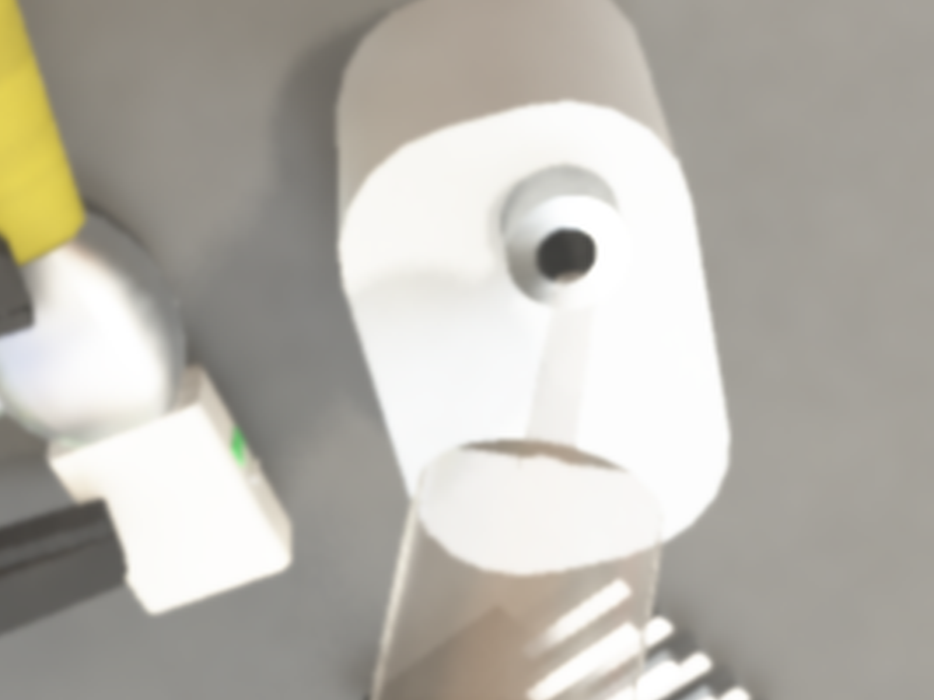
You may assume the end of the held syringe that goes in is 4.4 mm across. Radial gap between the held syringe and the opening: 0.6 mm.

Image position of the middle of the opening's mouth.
[567, 255]

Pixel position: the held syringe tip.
[577, 286]

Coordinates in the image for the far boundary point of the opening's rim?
[573, 283]

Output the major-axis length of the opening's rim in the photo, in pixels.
67 px

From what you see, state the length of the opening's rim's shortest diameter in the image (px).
58 px

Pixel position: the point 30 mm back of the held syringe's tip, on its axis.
[520, 610]

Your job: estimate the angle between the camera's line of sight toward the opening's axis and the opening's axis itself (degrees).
30 deg

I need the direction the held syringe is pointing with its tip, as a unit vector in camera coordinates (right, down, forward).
[0.19, -0.91, 0.37]

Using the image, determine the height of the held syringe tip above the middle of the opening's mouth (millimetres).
3 mm

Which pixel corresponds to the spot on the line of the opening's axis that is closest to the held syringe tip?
[571, 273]

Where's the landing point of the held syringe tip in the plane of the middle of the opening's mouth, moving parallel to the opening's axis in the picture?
[573, 267]

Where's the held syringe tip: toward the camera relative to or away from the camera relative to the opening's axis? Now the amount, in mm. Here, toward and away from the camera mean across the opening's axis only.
Away, 1 mm

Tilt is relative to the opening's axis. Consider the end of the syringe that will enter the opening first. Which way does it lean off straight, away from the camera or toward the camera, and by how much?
Toward the camera, 21°

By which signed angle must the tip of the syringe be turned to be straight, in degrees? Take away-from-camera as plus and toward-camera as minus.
+21°

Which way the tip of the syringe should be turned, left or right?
It should be turned to the left.

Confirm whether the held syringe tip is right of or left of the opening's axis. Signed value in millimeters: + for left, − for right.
0
